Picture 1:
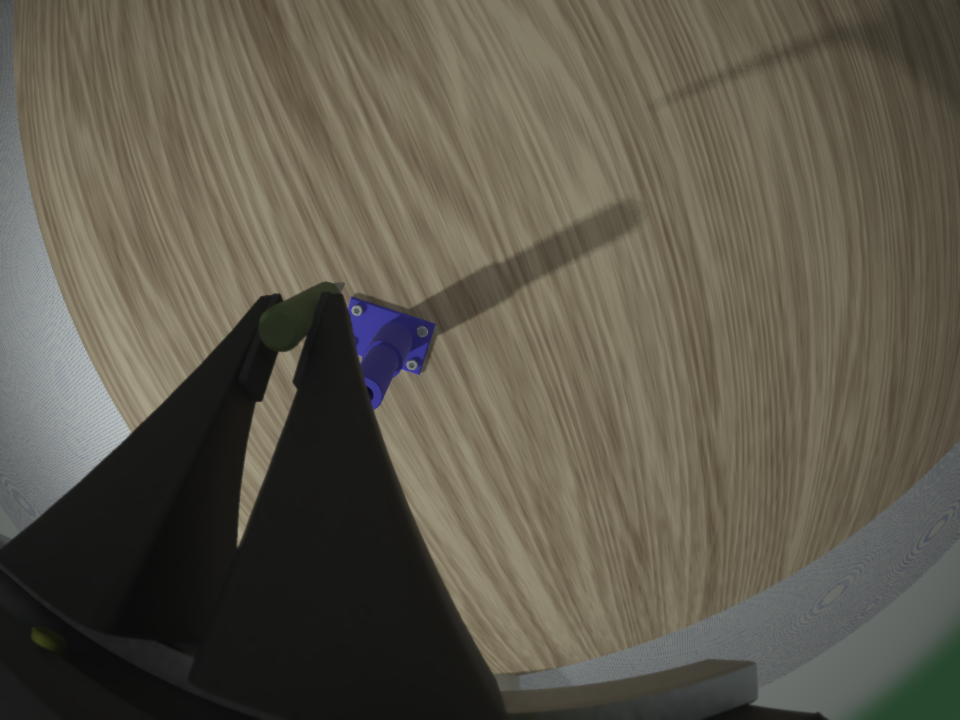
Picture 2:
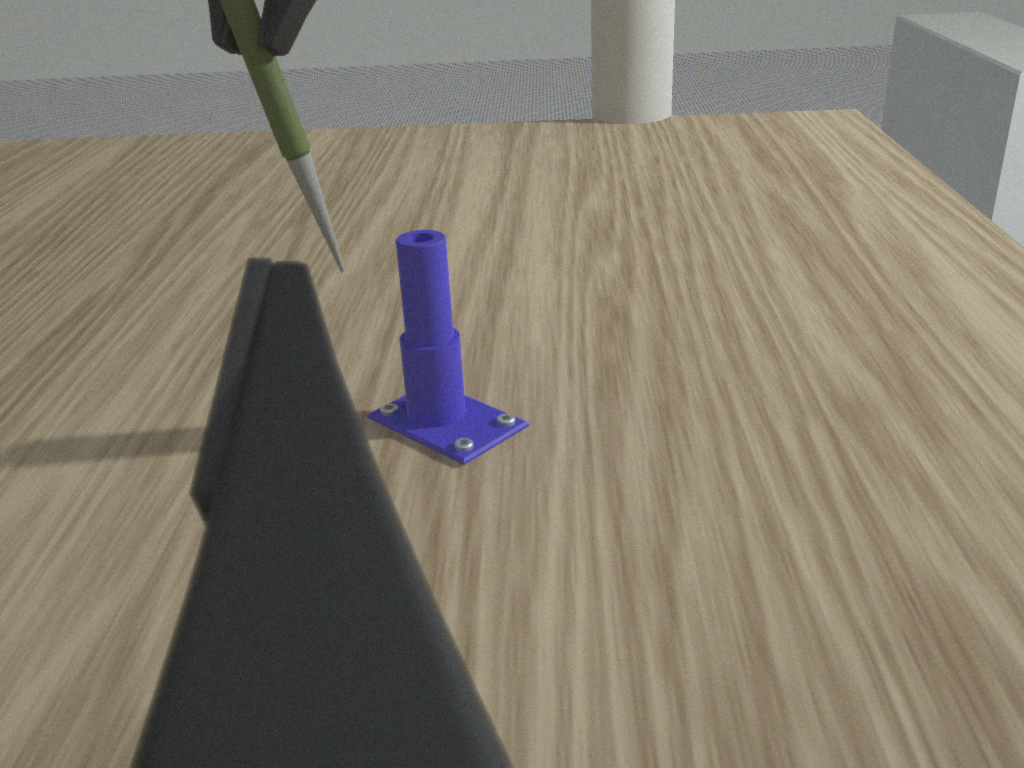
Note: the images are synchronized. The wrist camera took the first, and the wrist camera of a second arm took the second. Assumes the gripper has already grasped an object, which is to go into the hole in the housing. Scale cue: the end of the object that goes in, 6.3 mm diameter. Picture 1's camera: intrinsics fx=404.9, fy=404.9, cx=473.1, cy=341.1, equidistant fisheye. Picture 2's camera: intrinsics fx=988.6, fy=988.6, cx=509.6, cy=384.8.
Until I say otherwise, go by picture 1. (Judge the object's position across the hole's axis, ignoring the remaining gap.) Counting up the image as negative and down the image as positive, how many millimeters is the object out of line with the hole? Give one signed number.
-45 mm
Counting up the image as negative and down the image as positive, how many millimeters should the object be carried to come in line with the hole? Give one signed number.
+45 mm
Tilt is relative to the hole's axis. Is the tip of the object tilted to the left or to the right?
The tip is tilted to the left.
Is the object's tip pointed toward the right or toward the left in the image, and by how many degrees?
Toward the left, 11°
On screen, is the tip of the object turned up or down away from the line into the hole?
down
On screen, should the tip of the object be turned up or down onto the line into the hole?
up
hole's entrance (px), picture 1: (363, 394)
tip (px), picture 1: (343, 284)
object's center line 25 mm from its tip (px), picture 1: (331, 292)
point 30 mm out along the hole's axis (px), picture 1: (340, 436)
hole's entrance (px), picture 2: (420, 237)
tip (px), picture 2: (343, 271)
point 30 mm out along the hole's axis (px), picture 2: (411, 140)
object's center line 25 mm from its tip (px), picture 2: (309, 184)
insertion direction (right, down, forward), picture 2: [0.04, 0.88, 0.47]
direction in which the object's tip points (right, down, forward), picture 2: [0.27, 0.84, 0.48]
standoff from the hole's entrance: 6 mm
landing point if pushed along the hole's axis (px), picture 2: (345, 292)
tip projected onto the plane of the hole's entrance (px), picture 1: (348, 280)
